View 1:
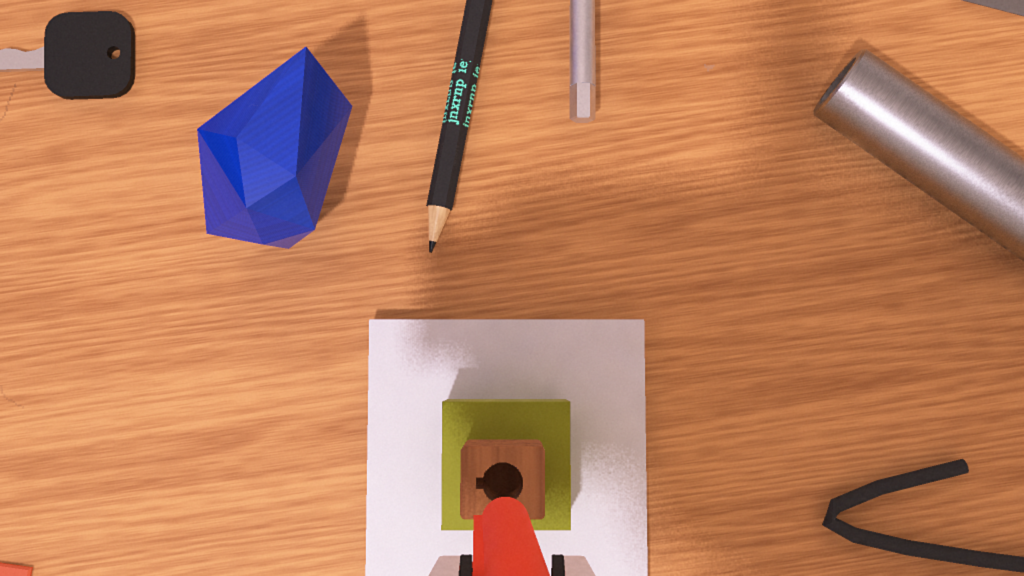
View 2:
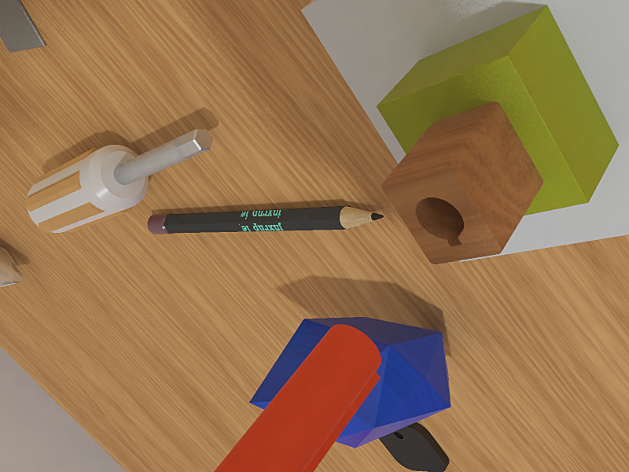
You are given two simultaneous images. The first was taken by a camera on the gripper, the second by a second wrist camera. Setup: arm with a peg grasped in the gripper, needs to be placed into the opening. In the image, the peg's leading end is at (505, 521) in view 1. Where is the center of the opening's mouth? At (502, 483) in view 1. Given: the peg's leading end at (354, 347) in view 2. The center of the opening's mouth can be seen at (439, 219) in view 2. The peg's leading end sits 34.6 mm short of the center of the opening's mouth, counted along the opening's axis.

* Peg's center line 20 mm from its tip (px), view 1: (508, 540)
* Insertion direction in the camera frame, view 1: [0.00, 0.09, 1.00]
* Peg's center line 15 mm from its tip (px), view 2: (299, 419)
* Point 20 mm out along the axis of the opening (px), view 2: (387, 291)
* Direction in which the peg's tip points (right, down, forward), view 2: [0.55, -0.58, 0.60]
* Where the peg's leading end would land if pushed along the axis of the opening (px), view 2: (450, 212)
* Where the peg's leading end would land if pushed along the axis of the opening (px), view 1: (506, 496)
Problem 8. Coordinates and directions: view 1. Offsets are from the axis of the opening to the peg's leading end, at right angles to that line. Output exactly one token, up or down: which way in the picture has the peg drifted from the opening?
down
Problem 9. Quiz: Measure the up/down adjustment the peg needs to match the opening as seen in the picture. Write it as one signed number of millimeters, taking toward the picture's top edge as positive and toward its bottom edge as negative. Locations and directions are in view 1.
+3 mm
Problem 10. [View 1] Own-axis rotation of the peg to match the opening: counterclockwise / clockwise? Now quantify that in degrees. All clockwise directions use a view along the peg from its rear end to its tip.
0.0 degrees
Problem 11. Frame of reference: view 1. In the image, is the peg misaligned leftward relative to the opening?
No
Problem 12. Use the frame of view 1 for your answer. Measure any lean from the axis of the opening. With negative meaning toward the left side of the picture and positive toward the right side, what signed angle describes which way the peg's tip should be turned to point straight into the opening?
+2.3°
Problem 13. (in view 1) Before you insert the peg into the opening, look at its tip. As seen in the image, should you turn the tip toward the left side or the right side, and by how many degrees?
The right side, 2.3 degrees
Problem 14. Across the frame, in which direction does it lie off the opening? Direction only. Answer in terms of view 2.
right
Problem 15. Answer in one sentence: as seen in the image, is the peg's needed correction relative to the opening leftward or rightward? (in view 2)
Its needed correction is leftward.
